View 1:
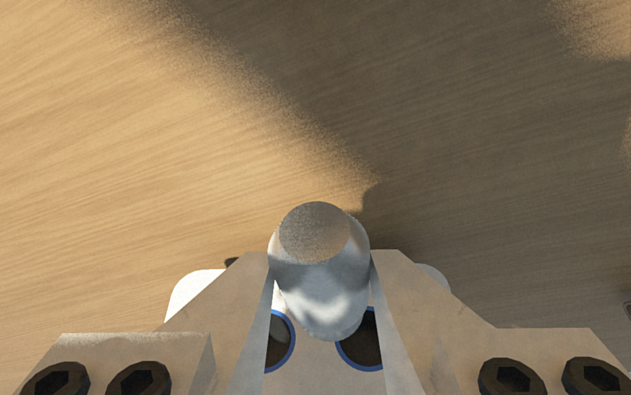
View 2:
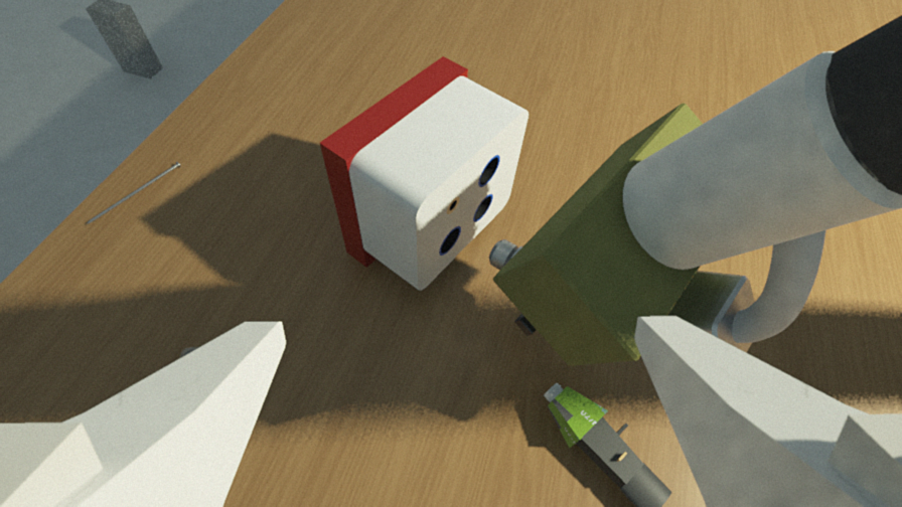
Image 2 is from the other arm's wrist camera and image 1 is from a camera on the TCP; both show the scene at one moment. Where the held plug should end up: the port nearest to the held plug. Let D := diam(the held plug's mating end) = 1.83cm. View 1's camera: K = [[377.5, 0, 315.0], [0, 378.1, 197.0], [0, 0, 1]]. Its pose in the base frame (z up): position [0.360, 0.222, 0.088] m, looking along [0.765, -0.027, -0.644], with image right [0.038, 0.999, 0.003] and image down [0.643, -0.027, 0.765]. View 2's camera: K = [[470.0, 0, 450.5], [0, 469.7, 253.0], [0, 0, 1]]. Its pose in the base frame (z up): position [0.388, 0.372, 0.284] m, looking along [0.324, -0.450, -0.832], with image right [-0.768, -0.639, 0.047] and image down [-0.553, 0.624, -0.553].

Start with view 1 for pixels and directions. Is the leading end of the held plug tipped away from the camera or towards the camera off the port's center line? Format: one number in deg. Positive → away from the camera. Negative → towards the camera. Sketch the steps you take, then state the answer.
If it were straight, the held plug would be seen about 23° from end-on
It's seen about 21° from end-on
Its tail end leans 23 - 21 = 2° towards the camera, so its leading end points away from the camera
Answer: 2
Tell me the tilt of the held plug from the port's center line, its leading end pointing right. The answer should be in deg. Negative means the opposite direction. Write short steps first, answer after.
Leading end at (331, 311)
30 mm back along its center line: (320, 261)
If it were straight, that would be at (327, 255)
The difference has a component of 6.7 px left
At about 4.52 px/mm, that's 6.7 / 4.52 = 1.5 mm
Its tail end leans asin(1.5 / 30) = 3° that way, so its leading end points right
Answer: 3
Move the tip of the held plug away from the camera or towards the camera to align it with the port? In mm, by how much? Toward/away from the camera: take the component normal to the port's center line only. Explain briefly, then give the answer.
View 1: leading end at (331, 311), port at (366, 337)
View 2: leading end at (494, 250), port at (450, 241)
Let g be the gap along the axis, d the offset away from view 1's camera, and s the offset to the right in view 1
s ≈ -11.2 mm
In view 1 it looks 4.8 mm out along the axis: 0.34 g + 0.93 d + 0.11 s = 4.8
In view 2 it looks 25.8 mm out along the axis: 0.94 g + 0.27 d - 0.19 s = 25.8
Solving: g = 26.1 mm, d = -3.0 mm
Answer: away, 3.0 mm
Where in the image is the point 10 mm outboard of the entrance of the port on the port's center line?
(368, 325)
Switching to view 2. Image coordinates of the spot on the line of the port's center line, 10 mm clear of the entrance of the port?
(462, 249)
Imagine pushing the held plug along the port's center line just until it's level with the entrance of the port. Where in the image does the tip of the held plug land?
(461, 228)
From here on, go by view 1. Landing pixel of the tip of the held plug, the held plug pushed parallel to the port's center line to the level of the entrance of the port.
(333, 343)
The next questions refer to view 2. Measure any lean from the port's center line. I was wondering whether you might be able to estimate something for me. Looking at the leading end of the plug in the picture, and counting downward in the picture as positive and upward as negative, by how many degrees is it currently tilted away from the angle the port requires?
+4°
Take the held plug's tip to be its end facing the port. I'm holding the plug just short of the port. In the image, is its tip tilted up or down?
Down
